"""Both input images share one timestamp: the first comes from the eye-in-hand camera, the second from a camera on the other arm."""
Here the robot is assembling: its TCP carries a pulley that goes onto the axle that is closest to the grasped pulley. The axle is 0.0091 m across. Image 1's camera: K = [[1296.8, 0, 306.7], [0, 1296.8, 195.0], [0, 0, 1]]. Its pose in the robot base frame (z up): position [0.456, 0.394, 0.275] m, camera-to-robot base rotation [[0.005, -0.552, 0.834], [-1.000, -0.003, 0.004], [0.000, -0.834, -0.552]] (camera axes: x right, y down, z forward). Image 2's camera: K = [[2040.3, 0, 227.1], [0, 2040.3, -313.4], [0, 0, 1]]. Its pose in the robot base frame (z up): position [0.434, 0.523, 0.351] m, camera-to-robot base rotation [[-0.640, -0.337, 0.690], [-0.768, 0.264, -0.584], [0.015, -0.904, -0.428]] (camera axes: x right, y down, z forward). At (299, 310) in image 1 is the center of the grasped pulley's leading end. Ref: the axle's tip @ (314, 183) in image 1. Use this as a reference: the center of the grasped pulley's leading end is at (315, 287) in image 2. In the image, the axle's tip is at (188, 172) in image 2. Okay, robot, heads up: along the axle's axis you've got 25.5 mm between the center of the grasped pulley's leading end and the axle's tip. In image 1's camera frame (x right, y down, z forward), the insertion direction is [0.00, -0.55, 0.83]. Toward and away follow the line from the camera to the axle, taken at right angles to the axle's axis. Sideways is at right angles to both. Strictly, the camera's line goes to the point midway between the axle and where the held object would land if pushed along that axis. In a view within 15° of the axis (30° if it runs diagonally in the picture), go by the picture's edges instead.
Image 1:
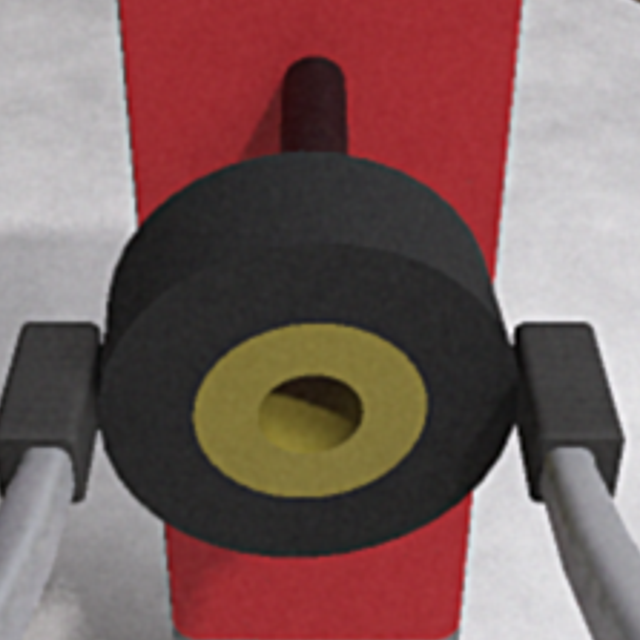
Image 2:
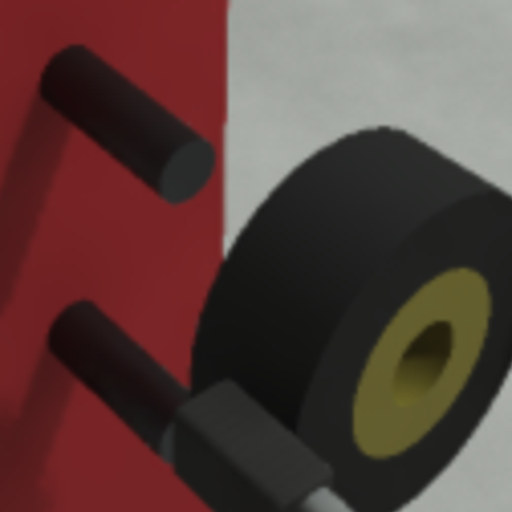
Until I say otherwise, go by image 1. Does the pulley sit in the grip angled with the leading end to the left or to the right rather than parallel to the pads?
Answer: left

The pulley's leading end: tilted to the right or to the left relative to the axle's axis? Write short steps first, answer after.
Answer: Leading end at (299, 310)
10 mm back along its center line: (306, 370)
If it were straight, that would be at (298, 370)
The difference has a component of 7.3 px to the right
At about 9.7 px/mm, that's 7.3 / 9.7 = 0.8 mm
Its rear end leans asin(0.8 / 10) = 5° that way, so its leading end points to the left
Answer: left

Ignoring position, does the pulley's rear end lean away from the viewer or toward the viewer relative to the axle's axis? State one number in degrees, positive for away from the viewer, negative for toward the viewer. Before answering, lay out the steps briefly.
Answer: If it were straight, the pulley would be seen about 39° from end-on
It's seen about 39° from end-on
Its rear end leans 39 - 39 = 0°
Answer: 0

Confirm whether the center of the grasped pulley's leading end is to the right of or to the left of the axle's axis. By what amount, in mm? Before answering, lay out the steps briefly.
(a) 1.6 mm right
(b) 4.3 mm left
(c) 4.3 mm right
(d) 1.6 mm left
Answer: Leading end at (299, 310), axle at (314, 183)
Gap along the axis ≈ 25.5 mm
Pushed straight on, it lands at (301, 183)
Its miss has a component of 12.5 px to the left
Scale that way ≈ 7.94 px/mm
Offset = 12.5 / 7.94 = 1.6 mm
Answer: d

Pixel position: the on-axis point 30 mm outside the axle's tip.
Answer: (314, 336)

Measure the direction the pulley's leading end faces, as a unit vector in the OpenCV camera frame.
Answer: [-0.07, -0.55, 0.83]

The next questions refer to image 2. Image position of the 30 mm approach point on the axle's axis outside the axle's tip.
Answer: (351, 302)

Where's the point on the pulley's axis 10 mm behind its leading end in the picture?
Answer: (379, 332)

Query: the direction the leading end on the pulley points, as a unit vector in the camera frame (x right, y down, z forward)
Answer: [-0.70, -0.32, 0.64]

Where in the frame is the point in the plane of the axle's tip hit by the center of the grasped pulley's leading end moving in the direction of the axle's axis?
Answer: (178, 177)

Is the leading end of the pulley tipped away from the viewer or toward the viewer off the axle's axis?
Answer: toward

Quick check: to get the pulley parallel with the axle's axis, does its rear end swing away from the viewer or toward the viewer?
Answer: toward
